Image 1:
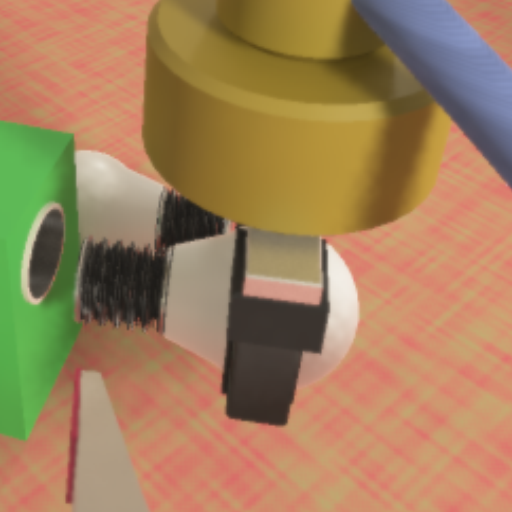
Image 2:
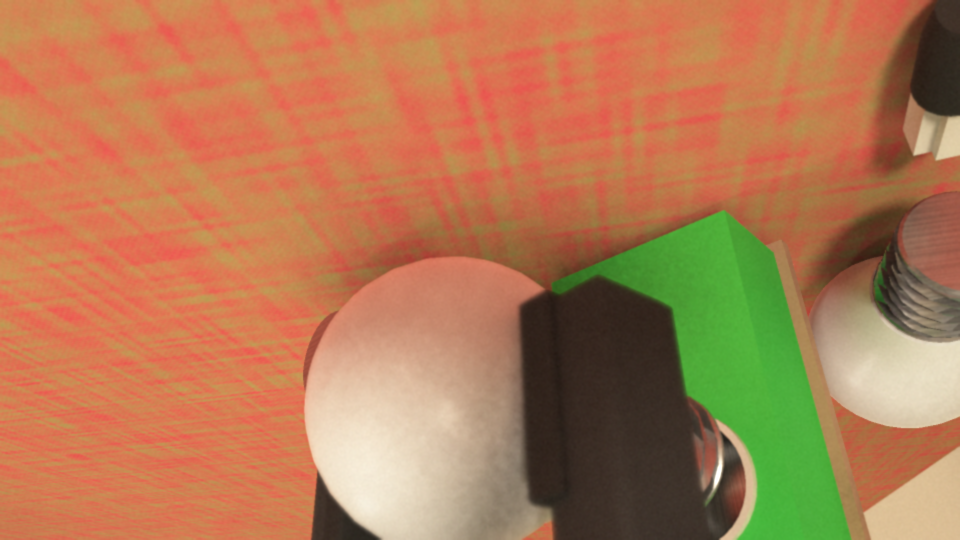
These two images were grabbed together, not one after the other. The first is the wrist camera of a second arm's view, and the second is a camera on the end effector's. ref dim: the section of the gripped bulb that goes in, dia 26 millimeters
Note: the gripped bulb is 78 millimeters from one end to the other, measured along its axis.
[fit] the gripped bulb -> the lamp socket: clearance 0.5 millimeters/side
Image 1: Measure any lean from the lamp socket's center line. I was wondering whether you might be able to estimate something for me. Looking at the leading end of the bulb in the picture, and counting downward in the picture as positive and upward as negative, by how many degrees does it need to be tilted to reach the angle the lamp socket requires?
-5°
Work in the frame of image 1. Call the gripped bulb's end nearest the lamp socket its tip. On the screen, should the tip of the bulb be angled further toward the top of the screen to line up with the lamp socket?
Yes
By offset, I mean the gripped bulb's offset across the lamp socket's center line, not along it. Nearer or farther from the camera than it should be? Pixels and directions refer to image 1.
nearer
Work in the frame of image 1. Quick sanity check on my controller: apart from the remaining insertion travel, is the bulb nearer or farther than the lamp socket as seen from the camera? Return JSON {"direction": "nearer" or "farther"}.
{"direction": "nearer"}
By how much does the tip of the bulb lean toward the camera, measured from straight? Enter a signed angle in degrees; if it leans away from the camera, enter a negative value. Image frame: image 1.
8°
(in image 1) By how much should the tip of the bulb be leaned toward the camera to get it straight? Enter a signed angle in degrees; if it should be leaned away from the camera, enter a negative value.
-8°
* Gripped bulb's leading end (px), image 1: x=80, y=278
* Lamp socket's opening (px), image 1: x=46, y=253
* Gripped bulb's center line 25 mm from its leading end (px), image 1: x=166, y=290
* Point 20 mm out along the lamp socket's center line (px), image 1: x=110, y=267
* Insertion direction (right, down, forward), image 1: [-0.94, -0.16, 0.30]
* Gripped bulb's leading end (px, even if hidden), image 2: x=672, y=457
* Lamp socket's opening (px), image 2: x=684, y=482
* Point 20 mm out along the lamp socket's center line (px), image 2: x=635, y=468
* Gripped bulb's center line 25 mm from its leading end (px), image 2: x=585, y=435
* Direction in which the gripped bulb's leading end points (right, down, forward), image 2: [0.78, 0.30, 0.55]
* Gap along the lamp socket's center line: 12.2 mm
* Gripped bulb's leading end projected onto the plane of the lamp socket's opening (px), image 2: x=700, y=466
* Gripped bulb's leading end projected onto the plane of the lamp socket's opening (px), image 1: x=41, y=269
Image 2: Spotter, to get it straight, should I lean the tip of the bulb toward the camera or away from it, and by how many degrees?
Away from the camera, 9°
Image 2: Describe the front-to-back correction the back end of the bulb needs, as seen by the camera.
Leaning toward the camera
